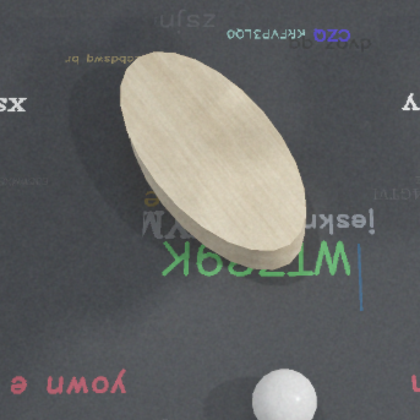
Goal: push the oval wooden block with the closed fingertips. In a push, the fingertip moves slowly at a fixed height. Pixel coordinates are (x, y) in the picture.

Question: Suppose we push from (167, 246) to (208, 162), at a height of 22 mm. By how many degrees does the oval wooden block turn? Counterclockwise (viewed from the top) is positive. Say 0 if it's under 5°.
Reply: 0
